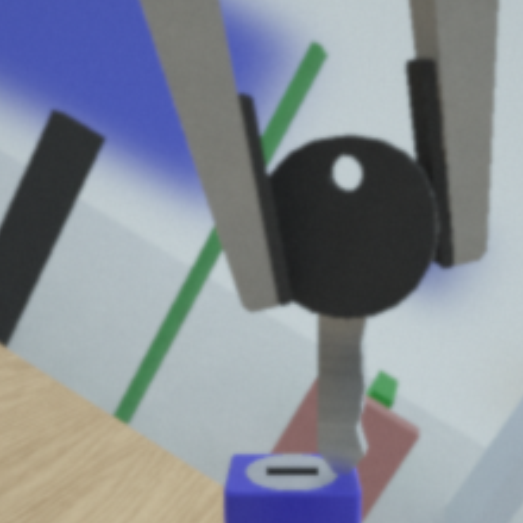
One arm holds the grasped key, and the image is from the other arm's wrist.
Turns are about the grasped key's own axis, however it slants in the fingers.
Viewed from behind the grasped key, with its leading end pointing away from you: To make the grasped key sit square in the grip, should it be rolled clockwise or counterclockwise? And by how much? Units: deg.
counterclockwise, 24 deg
